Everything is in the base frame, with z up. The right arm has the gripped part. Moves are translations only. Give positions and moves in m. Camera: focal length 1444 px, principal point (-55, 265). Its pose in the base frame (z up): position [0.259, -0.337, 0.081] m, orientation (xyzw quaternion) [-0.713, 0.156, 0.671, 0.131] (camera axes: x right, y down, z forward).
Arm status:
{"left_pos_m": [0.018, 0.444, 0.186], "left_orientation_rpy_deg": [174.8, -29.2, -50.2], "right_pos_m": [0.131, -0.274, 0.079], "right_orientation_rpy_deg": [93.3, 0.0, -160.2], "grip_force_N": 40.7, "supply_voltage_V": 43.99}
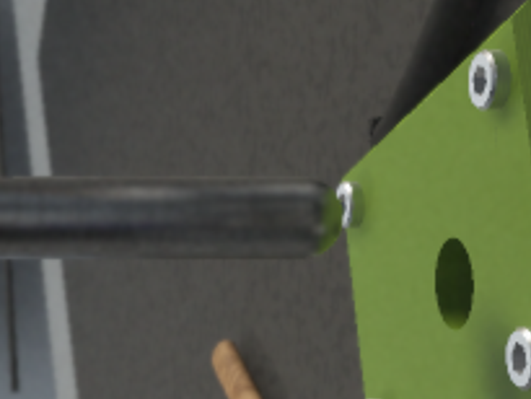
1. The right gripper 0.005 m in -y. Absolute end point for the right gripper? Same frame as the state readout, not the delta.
[0.131, -0.279, 0.079]

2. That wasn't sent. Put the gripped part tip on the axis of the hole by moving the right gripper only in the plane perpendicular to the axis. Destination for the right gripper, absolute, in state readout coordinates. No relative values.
[0.127, -0.280, 0.079]

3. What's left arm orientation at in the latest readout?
[174.8, -29.2, -50.2]
